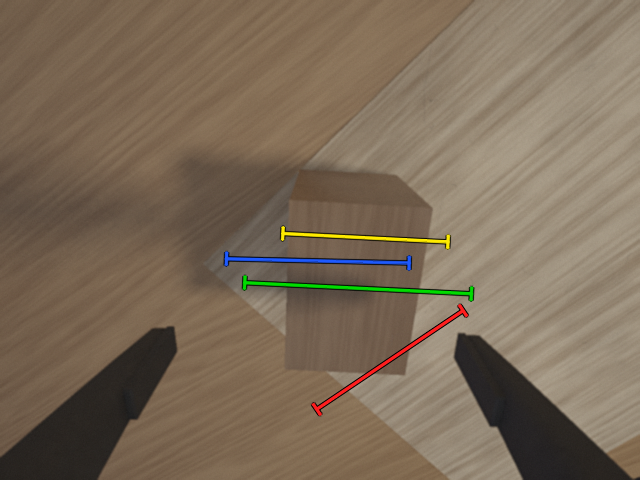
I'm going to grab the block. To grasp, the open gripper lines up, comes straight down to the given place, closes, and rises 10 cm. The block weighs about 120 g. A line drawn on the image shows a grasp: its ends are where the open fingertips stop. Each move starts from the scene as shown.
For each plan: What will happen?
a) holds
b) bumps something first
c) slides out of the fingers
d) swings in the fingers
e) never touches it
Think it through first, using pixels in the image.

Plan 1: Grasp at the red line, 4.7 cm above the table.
Open fingertips: (316, 409) and (463, 310)
Way in: clear.
The fingers overlap it by 1.5 cm from their tips.
They meet a corner or a slope.
That's too steep for friction to hold.
Answer: c

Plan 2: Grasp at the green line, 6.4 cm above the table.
Open fingertips: (244, 282) and (471, 293)
Way in: clear.
Between the pads: nothing. They close 0.2 cm short of it.
Answer: e
